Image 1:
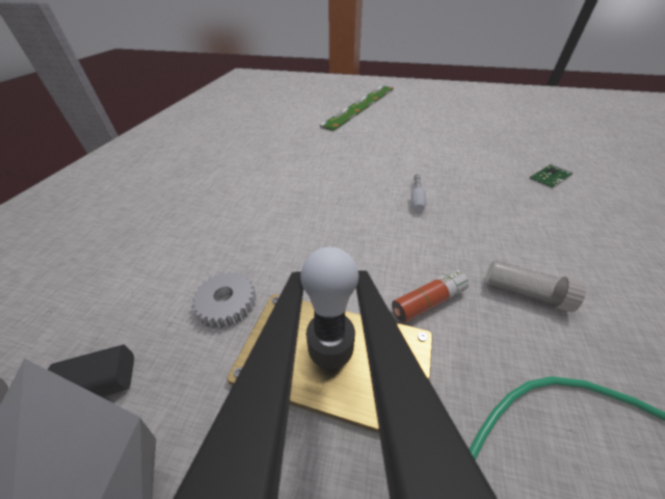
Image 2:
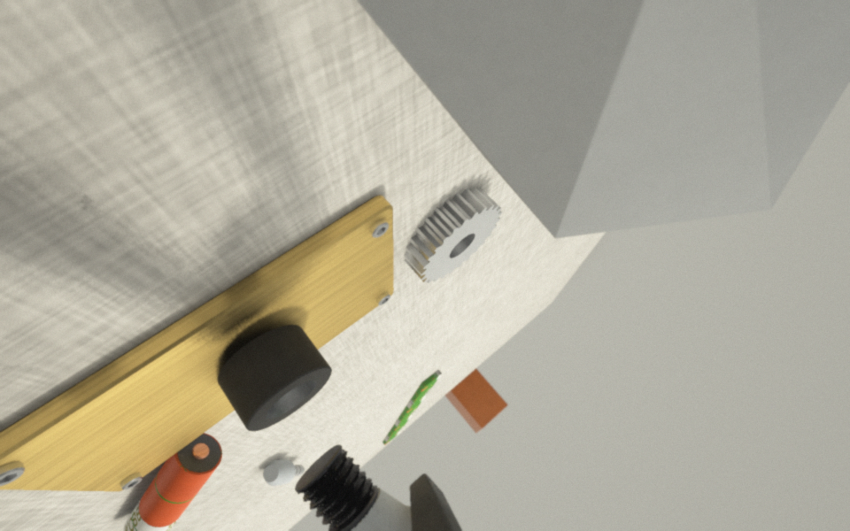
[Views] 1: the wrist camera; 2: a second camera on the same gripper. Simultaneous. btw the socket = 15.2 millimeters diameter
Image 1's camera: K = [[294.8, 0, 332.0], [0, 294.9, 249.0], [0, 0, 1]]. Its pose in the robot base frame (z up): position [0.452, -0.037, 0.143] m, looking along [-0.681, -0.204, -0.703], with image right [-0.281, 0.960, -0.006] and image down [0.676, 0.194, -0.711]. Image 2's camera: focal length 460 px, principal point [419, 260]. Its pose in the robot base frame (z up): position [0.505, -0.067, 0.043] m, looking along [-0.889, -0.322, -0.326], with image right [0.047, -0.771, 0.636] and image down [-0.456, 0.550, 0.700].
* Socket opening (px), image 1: [330, 331]
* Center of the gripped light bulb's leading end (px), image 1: [329, 332]
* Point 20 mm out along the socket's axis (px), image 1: [330, 309]
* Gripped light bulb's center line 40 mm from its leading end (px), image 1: [329, 250]
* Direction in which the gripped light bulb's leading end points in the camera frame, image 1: [0.00, 0.90, 0.43]
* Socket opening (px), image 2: [292, 399]
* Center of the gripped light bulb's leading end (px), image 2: [317, 465]
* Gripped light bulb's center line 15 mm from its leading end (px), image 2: [359, 515]
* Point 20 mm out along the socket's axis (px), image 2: [335, 463]
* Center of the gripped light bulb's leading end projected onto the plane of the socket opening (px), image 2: [273, 399]
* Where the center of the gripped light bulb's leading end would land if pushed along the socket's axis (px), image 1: [330, 352]
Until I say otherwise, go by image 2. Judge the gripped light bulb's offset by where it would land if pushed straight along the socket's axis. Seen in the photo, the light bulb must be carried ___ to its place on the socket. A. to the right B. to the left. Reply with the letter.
A
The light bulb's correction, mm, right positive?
3.6 mm
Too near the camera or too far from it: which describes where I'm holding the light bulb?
Too near the camera.
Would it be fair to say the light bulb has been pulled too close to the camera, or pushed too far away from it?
pulled
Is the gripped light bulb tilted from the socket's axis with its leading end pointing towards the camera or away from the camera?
Towards
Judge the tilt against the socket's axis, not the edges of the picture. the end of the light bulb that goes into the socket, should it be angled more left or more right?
right
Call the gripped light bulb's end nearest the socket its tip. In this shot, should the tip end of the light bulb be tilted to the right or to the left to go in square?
It should be tilted to the right.
